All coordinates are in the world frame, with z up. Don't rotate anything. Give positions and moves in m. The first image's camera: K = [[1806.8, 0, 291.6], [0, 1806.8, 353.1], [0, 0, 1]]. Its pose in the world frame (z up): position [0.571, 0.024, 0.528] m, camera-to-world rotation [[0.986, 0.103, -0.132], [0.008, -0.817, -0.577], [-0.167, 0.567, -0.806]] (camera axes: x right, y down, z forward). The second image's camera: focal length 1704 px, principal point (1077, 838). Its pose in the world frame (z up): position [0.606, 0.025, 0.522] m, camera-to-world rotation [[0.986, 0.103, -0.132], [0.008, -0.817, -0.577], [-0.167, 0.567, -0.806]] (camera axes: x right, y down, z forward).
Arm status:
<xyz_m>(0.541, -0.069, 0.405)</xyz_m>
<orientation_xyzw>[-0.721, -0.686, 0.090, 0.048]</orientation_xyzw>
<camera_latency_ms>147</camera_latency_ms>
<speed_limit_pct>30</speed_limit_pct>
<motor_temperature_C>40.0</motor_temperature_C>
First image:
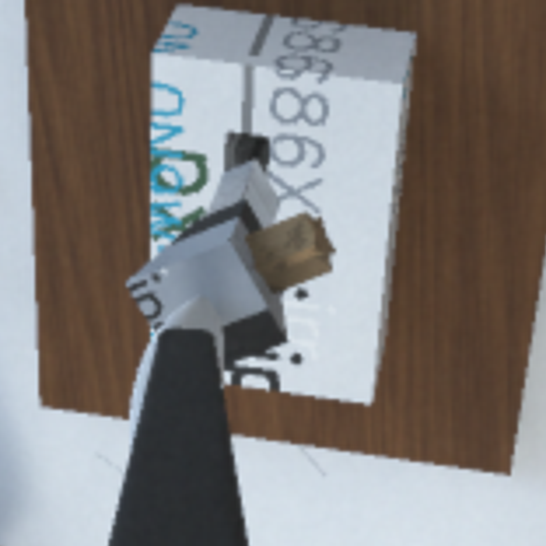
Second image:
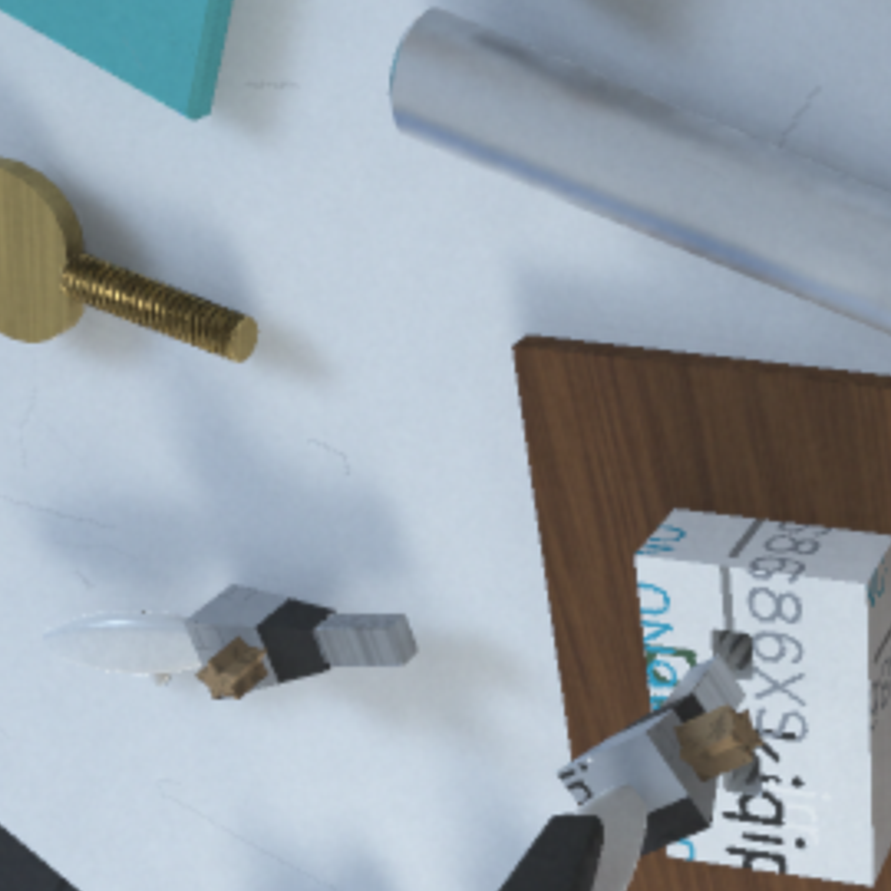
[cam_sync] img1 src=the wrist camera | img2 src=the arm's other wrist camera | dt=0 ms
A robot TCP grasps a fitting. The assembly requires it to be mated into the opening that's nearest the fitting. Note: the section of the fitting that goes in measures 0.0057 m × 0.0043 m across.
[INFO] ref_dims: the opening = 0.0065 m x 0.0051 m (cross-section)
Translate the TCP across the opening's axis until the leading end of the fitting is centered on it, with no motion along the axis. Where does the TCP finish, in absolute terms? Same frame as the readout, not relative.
(0.538, -0.073, 0.405)
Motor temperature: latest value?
40.0 C
